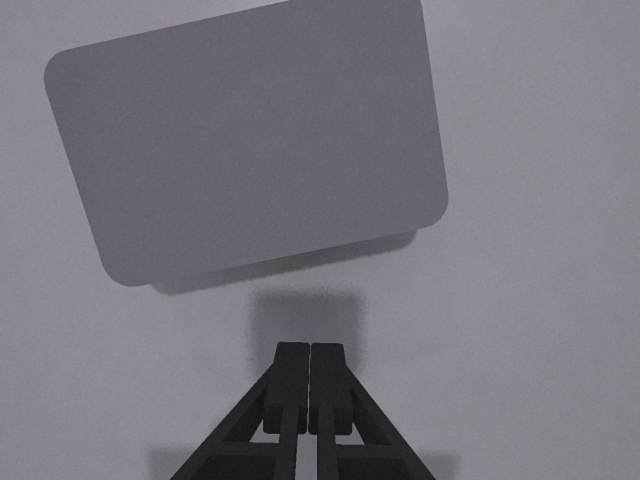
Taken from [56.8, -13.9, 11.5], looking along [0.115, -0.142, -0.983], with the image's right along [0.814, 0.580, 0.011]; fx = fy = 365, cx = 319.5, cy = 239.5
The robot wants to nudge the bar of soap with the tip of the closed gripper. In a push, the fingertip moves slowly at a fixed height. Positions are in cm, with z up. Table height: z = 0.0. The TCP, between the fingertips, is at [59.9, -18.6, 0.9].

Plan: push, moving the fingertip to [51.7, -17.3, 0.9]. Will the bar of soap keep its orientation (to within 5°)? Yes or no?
No

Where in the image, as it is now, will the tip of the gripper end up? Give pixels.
[100, 165]
